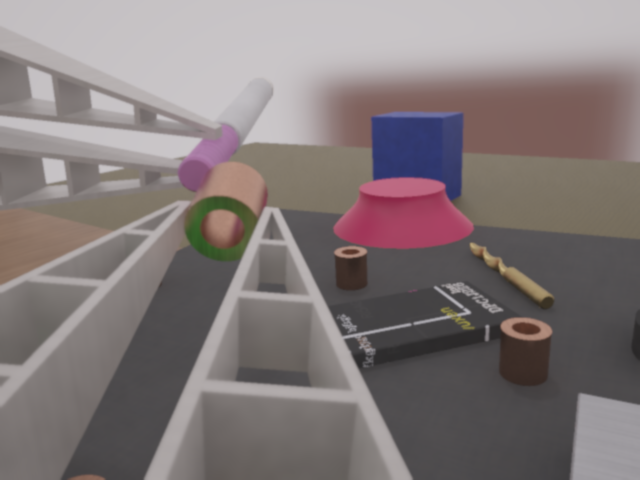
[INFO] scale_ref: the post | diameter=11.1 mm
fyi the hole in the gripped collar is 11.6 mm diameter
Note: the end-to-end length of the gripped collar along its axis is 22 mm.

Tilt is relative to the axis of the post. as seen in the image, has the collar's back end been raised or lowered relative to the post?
it's been lowered.

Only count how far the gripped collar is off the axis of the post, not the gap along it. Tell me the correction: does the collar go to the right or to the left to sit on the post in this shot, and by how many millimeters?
To the left, 11 millimeters

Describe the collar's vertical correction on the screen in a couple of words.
Move it up

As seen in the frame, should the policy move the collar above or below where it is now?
Above

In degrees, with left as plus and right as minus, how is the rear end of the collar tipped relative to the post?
-1.9°

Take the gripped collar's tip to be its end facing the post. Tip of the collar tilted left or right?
Left
